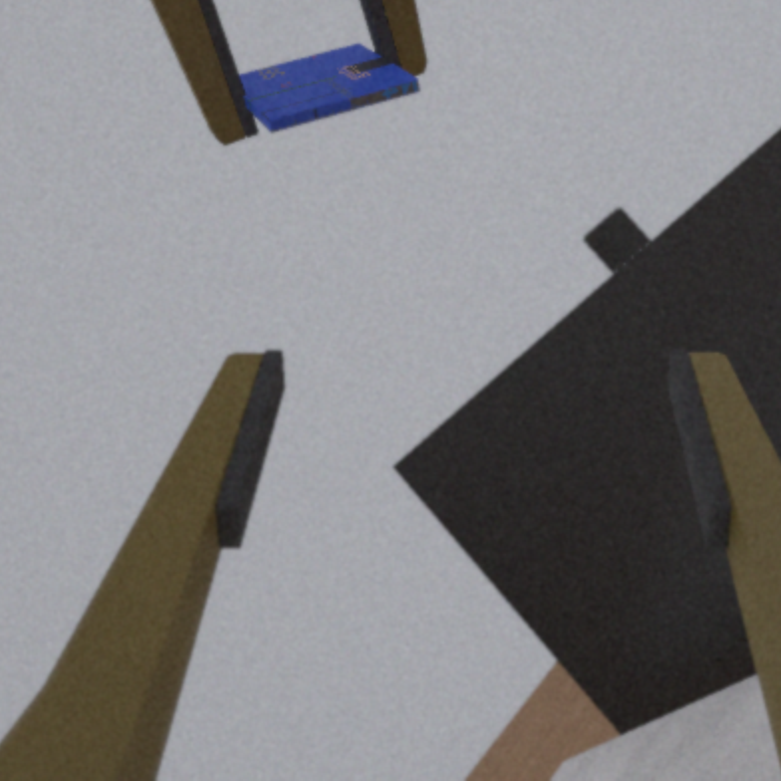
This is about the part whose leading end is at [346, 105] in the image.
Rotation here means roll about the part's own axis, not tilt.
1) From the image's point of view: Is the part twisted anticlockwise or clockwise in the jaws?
clockwise
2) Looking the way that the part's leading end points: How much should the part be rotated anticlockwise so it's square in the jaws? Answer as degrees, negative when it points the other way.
-5
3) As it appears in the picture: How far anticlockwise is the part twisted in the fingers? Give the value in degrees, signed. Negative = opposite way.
-5
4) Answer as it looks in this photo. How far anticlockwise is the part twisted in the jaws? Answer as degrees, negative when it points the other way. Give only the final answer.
-5
